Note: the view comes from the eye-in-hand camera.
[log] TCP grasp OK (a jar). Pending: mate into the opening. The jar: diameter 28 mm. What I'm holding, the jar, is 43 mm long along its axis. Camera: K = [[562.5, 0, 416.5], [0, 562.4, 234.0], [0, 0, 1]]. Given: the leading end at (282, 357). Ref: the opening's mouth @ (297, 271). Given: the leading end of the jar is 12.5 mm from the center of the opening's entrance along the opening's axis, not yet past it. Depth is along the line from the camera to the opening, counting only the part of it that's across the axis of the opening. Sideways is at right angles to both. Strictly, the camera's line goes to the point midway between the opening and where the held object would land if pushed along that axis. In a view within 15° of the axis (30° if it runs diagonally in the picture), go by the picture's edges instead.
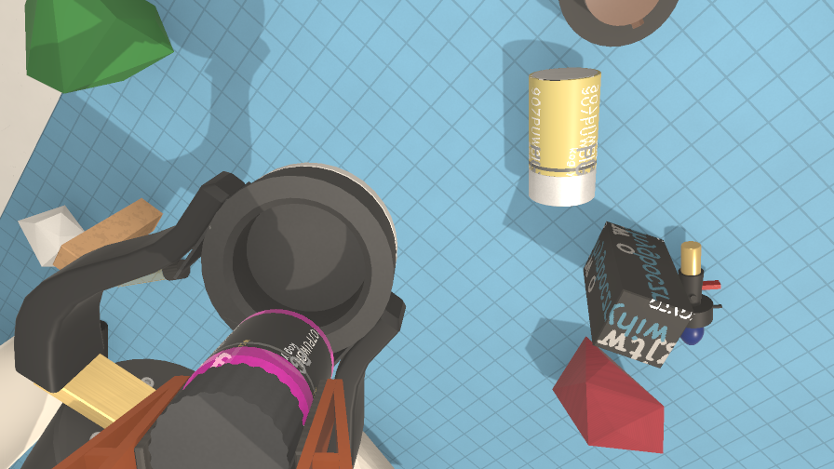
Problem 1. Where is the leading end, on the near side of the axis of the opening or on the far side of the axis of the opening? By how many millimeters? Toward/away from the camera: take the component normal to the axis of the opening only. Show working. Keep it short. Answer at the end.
Leading end at (282, 357), opening at (297, 271)
Gap along the axis ≈ 12.5 mm
Pushed straight in, it lands at (293, 335)
Its miss has a component of 59.1 px to the far side
Scale that way ≈ 3.29 px/mm
Offset = 59.1 / 3.29 = 18.0 mm
Answer: 18.0 mm to the far side

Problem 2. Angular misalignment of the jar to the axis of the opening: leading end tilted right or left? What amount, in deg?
3 deg right

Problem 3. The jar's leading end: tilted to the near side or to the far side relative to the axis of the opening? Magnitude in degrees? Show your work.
If it were straight, the jar would be seen about 31° from end-on
It's seen about 29° from end-on
Its rear end leans 31 - 29 = 2° to the near side, so its leading end points to the far side
Answer: 2 deg to the far side
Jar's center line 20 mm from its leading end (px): (258, 394)
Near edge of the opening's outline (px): (328, 214)
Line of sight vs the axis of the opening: 23 deg
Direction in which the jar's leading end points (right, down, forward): [0.04, -0.22, 0.98]
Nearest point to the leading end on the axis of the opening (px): (286, 287)
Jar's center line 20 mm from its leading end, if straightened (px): (260, 399)
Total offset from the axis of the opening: 19.6 mm
